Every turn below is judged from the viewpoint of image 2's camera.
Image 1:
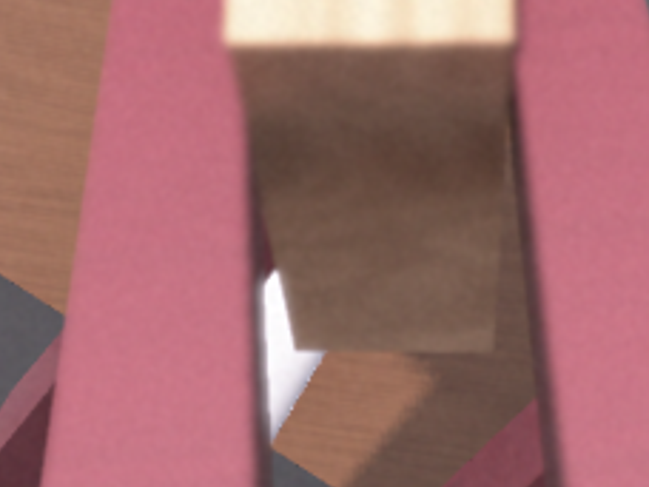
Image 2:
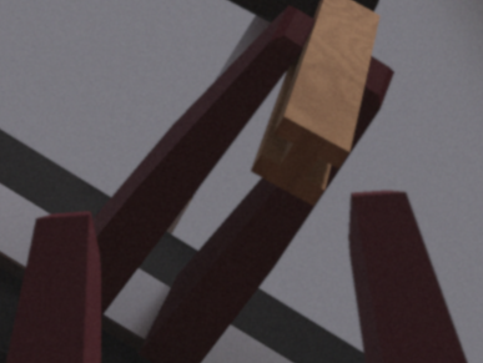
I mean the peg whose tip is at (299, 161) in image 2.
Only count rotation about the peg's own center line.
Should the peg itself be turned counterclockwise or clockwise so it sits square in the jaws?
clockwise

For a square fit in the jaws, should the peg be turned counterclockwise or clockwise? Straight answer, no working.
clockwise
